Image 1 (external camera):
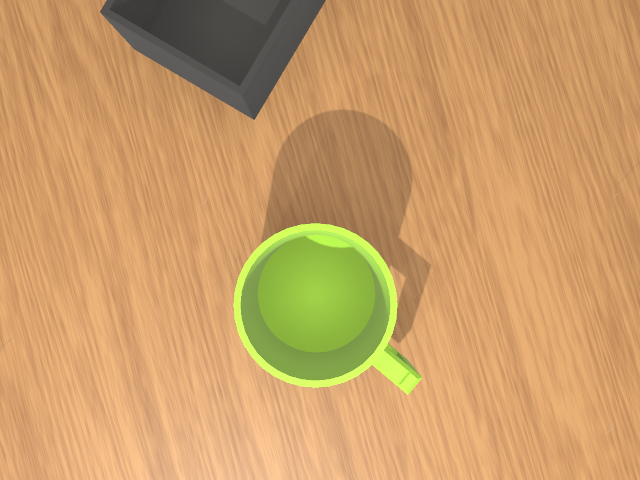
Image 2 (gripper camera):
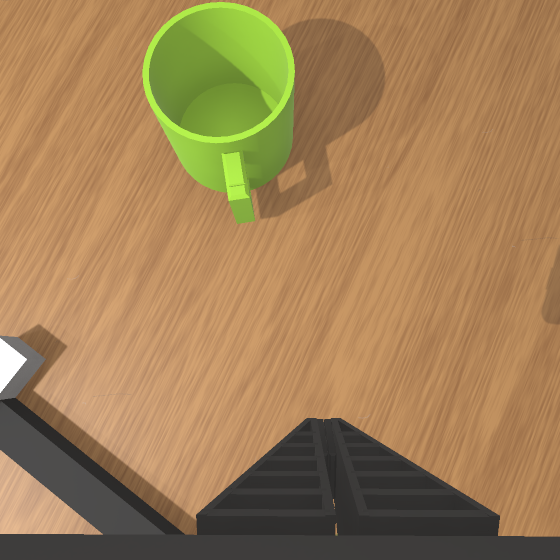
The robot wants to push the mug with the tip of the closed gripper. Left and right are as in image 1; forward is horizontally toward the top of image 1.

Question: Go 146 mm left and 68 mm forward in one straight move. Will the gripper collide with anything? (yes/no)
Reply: no
